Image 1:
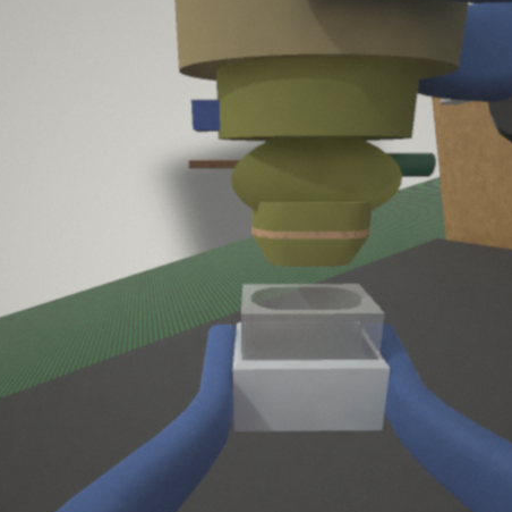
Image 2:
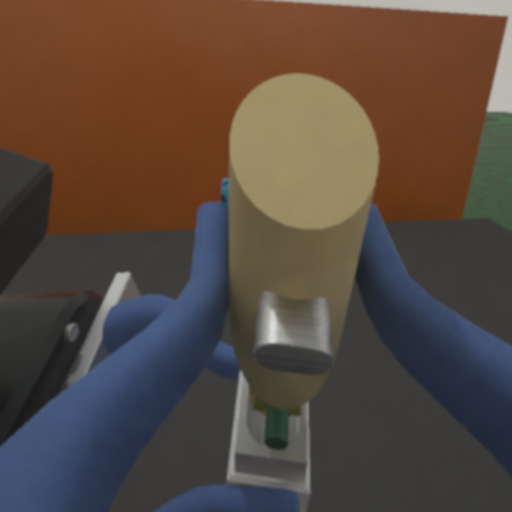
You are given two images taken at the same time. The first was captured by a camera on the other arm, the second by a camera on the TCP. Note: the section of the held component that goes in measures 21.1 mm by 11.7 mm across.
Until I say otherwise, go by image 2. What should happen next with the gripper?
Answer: It's lined up and straight, so guide it straight in.

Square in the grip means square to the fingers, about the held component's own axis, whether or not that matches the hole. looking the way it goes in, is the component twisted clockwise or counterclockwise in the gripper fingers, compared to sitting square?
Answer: clockwise

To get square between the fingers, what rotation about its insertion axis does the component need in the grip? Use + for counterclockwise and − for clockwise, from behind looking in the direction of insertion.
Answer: 8°

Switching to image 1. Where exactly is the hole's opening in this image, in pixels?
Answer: [306, 297]

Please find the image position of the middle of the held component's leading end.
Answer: [308, 260]

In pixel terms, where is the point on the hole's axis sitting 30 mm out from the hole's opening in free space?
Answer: [313, 129]

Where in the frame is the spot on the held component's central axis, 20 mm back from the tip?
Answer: [313, 146]

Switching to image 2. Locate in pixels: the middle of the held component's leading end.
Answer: [275, 380]

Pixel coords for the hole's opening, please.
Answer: [273, 397]

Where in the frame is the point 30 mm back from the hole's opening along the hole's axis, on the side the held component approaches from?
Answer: [282, 315]

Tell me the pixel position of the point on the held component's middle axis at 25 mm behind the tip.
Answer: [283, 308]

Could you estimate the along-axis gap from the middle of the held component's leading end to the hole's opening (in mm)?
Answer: 7

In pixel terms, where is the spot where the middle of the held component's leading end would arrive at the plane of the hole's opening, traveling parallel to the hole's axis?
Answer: [273, 398]

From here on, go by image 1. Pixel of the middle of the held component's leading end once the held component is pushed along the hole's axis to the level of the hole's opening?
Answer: [307, 297]
